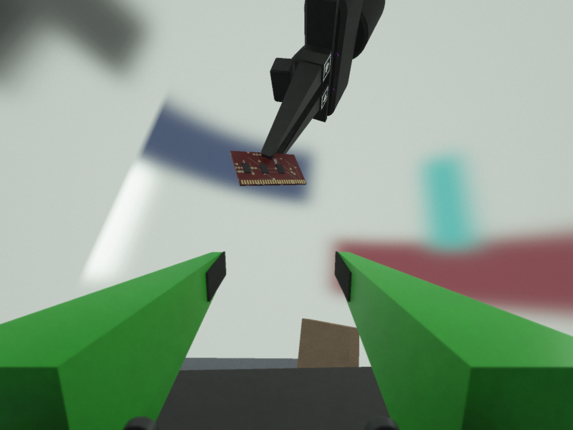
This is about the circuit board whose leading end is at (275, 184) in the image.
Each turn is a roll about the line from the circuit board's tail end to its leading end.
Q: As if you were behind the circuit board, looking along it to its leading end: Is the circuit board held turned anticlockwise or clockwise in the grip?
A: anticlockwise
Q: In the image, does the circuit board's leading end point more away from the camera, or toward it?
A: toward
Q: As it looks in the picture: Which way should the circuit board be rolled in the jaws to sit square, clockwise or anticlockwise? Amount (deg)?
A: 31° anticlockwise
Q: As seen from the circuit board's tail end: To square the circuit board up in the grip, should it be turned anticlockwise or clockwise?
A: clockwise
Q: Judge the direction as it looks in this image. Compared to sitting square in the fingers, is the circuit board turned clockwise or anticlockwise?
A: clockwise
